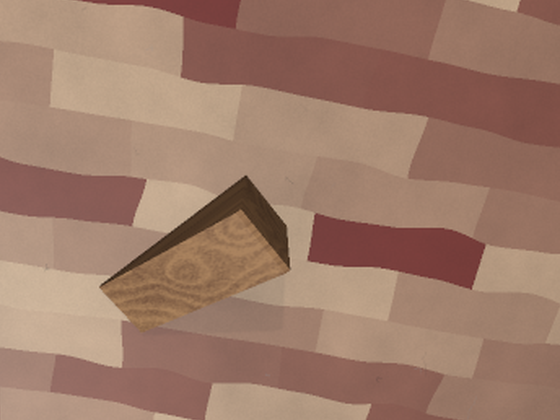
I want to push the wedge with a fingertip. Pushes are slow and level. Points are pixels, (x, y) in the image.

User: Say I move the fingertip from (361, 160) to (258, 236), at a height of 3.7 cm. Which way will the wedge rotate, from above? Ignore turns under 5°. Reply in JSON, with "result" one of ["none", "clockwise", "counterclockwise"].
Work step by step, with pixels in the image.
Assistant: In the image, it goes mostly left.
The center of mass is at (209, 254). Projected to the push's height, it's at (204, 276).
The push's line passes through the center of mass.
Pushing left, through the center of mass, slides it with almost no turn.
Answer: {"result": "none"}
